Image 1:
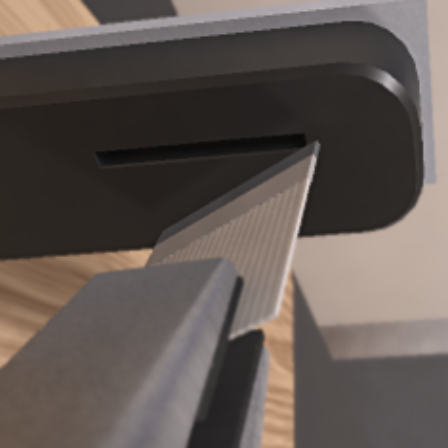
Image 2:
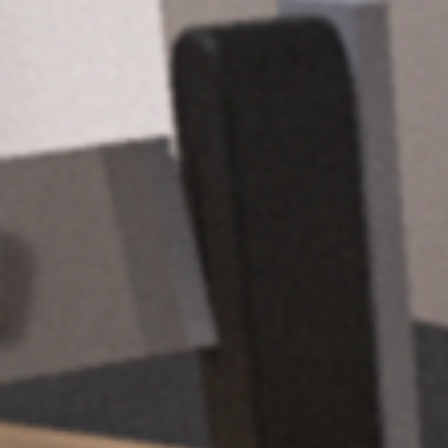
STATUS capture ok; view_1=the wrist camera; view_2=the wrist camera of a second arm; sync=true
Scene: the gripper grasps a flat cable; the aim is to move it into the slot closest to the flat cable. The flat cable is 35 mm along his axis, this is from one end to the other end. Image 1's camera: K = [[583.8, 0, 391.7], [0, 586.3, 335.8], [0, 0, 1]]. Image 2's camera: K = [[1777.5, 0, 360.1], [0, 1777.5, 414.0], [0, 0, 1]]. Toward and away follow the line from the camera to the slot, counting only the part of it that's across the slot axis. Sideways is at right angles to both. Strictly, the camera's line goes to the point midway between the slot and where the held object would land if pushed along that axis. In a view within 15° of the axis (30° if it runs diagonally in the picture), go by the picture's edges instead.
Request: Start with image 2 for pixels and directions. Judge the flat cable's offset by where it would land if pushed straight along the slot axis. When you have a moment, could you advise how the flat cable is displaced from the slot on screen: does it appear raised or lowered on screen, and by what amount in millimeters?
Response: Raised, 3 mm
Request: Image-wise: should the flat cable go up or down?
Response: Down
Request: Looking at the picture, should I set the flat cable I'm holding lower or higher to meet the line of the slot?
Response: lower
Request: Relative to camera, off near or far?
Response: Near
